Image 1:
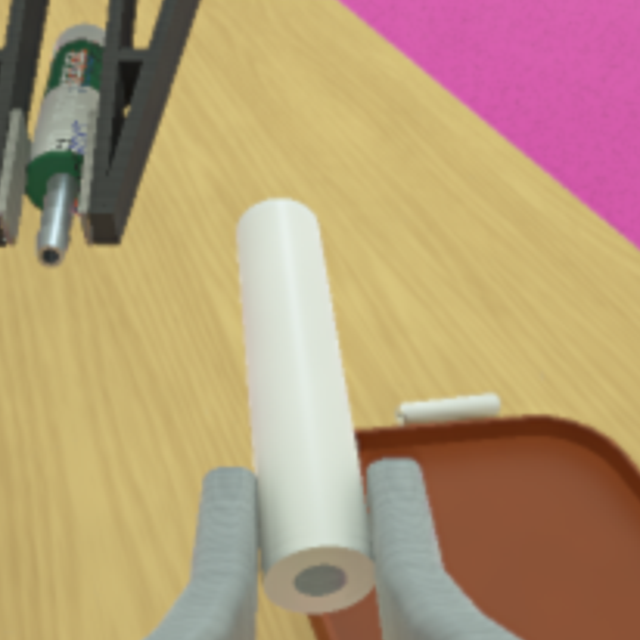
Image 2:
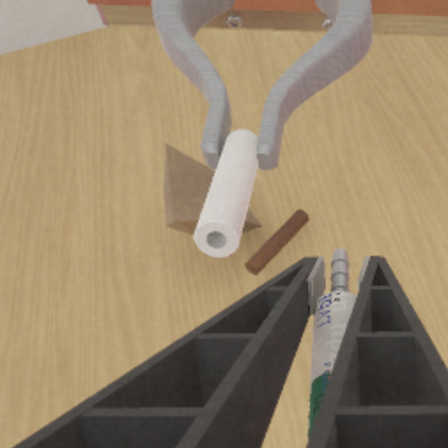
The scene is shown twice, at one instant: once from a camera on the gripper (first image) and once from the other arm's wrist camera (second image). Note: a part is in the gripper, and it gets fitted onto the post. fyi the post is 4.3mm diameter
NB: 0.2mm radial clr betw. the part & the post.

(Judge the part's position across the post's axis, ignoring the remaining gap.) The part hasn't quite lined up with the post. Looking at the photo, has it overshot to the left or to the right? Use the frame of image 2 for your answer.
It has overshot to the left.

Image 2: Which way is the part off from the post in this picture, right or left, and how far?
Left, 28.1 mm

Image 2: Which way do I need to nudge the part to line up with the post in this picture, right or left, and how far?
Right, 28.1 mm

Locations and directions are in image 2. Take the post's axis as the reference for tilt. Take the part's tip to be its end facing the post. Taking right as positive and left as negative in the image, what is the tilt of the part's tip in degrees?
-2°

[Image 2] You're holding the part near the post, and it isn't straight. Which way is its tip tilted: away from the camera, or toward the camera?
toward
